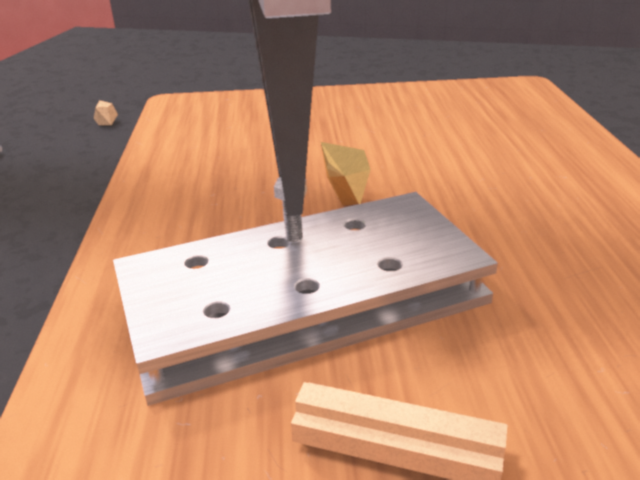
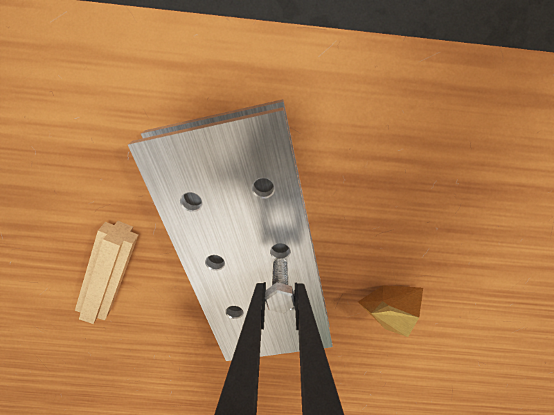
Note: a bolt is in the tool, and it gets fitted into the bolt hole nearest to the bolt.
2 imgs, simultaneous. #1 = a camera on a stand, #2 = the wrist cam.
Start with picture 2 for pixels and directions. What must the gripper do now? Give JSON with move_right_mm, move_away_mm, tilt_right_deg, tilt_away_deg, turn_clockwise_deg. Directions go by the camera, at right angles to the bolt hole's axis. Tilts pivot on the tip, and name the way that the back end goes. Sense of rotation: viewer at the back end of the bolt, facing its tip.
{"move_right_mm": -0.1, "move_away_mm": -6.9, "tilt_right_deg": 0, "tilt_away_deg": 1, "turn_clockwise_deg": 0}
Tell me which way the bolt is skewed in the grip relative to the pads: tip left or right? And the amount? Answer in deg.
0°
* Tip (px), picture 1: (294, 238)
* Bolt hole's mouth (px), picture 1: (278, 242)
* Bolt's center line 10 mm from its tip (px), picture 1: (292, 218)
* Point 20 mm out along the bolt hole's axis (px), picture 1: (275, 202)
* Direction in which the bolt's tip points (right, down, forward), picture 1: [0.04, 0.84, 0.54]
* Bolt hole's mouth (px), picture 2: (280, 251)
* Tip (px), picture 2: (280, 264)
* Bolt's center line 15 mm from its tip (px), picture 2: (280, 283)
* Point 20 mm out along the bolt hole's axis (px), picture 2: (280, 278)
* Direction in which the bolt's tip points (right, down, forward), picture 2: [0.02, -0.49, 0.87]
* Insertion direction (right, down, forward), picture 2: [0.02, -0.50, 0.86]
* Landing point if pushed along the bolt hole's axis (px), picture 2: (280, 262)
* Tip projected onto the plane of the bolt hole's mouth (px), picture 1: (294, 240)
